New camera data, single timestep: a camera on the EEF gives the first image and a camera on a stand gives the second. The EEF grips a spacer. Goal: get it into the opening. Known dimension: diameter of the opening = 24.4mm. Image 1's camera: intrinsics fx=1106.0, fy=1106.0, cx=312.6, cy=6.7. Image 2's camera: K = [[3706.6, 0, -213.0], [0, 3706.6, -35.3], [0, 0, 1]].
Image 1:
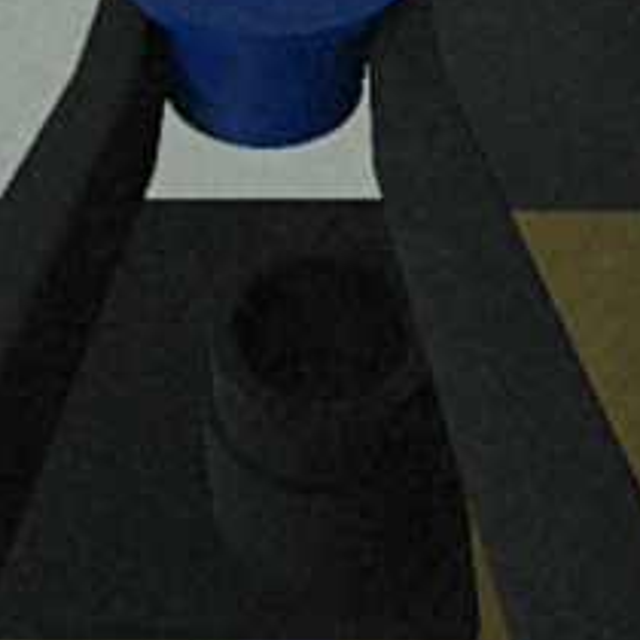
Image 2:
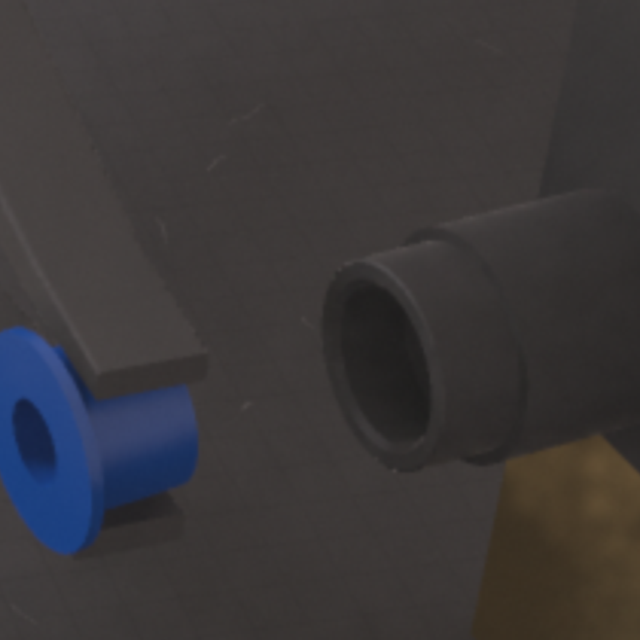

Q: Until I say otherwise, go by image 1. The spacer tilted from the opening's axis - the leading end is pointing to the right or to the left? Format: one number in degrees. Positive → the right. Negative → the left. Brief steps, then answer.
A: Leading end at (264, 78)
10 mm back along its center line: (266, 11)
If it were straight, that would be at (261, 11)
The difference has a component of 5.1 px to the right
At about 8.88 px/mm, that's 5.1 / 8.88 = 0.6 mm
Its tail end leans asin(0.6 / 10) = 3° that way, so its leading end points to the left
So: -3
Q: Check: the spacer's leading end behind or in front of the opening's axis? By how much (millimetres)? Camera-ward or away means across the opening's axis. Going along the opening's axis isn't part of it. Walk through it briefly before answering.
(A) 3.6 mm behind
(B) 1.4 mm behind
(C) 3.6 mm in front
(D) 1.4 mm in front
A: Image 1: leading end at (264, 78), opening at (325, 320)
Image 2: leading end at (154, 404), opening at (380, 366)
Let g be the gap along the axis, d the offset away from image 1's camera, and s the offset to the right in image 1
s ≈ -7.1 mm
In image 1 it looks 27.5 mm out along the axis: 0.6 g + 0.8 d + 0.03 s = 27.5
In image 2 it looks 31.8 mm out along the axis: 0.86 g - 0.37 d + 0.34 s = 31.8
Solving: g = 41.3 mm, d = 3.6 mm
So: A
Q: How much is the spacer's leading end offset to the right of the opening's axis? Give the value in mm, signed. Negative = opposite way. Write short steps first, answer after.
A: Leading end at (264, 78), opening at (325, 320)
Gap along the axis ≈ 41.2 mm
Pushed straight in, it lands at (273, 300)
Its miss has a component of 51.0 px to the left
Scale that way ≈ 7.17 px/mm
Offset = 51.0 / 7.17 = 7.1 mm
So: -7.1
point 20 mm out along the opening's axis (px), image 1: (325, 222)
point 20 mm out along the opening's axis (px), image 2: (263, 396)
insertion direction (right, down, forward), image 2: [0.90, -0.18, 0.39]
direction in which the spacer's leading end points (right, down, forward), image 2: [0.90, -0.23, 0.36]
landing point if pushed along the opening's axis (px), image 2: (400, 341)
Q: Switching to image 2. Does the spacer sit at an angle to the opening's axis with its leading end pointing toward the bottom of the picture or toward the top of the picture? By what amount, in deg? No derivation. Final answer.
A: 3 deg up
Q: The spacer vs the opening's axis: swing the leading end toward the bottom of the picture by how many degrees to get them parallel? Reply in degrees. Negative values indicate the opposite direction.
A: 3
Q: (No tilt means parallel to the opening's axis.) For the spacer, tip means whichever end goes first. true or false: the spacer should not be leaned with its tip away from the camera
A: false
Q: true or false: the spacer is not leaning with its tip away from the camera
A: true
